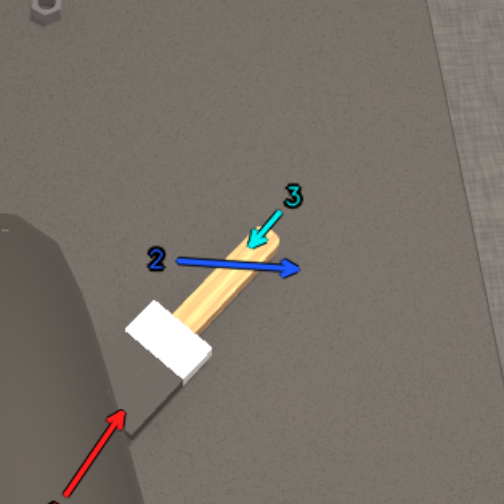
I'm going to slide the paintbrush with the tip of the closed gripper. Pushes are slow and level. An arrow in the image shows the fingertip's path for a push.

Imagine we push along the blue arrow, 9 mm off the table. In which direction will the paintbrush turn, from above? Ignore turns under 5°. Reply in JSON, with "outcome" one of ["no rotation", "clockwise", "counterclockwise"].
{"outcome": "clockwise"}
